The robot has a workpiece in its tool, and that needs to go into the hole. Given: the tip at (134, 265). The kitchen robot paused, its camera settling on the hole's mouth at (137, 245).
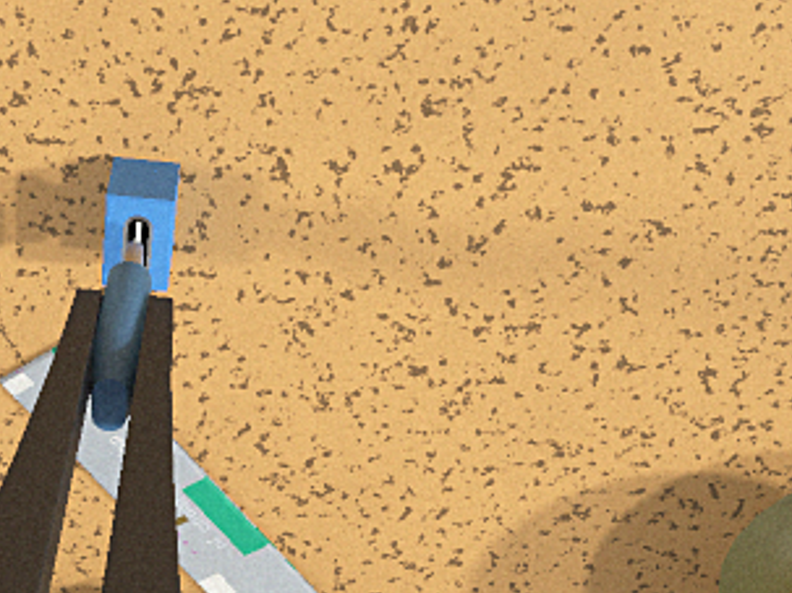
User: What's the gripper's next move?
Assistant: It's lined up and straight, so slide it straight in.
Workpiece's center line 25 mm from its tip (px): (113, 379)
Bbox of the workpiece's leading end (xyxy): [123, 240, 144, 290]
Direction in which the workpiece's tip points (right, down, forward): [0.06, -0.56, 0.83]
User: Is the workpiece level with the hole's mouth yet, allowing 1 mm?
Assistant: No
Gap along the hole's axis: 5 mm
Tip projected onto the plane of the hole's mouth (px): (137, 246)
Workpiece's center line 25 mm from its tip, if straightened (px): (114, 379)
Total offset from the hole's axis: 0 mm
